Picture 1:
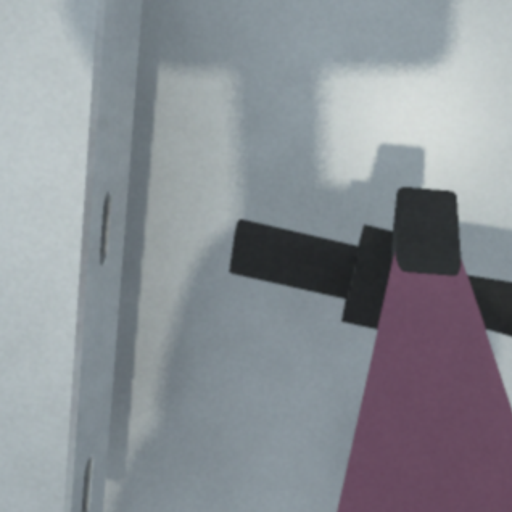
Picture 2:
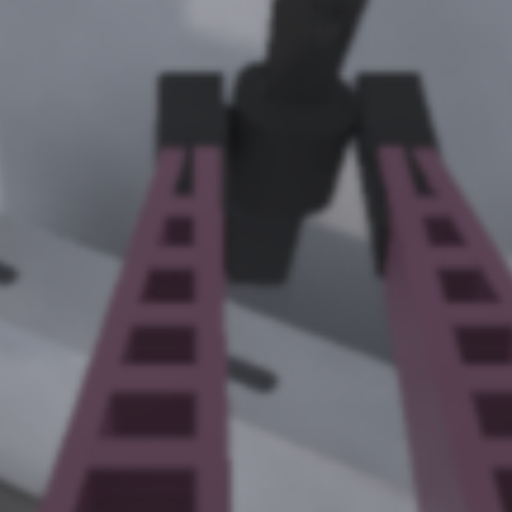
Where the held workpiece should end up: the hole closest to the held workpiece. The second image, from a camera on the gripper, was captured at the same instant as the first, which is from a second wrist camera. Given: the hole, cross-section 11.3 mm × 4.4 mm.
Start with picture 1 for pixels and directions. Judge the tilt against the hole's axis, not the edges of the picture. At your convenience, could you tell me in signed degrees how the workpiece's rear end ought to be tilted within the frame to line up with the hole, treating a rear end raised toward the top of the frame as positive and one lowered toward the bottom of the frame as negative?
+5°
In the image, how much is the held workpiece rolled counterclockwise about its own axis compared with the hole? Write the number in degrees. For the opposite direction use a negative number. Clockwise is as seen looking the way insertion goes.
+25
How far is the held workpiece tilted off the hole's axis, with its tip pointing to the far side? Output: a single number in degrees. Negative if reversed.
-1
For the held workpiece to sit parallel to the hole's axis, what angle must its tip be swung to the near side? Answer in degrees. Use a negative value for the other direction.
-1
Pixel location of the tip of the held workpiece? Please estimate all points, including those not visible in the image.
[233, 246]
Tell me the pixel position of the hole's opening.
[106, 229]
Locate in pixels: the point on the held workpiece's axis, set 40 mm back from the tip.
[486, 303]
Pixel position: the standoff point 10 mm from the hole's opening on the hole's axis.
[173, 237]
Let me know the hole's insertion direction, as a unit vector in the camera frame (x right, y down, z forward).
[-0.99, -0.13, -0.08]
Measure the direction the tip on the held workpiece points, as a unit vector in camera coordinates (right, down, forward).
[-0.97, -0.22, -0.10]
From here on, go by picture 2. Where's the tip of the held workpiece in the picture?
[250, 276]
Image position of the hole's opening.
[240, 370]
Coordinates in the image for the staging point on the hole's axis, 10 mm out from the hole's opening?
[245, 322]
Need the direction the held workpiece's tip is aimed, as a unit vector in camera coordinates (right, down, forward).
[-0.14, 0.80, 0.59]
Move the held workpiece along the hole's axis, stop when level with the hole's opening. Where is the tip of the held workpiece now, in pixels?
[240, 371]
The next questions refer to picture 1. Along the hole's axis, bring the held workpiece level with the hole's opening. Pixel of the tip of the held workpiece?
[105, 229]
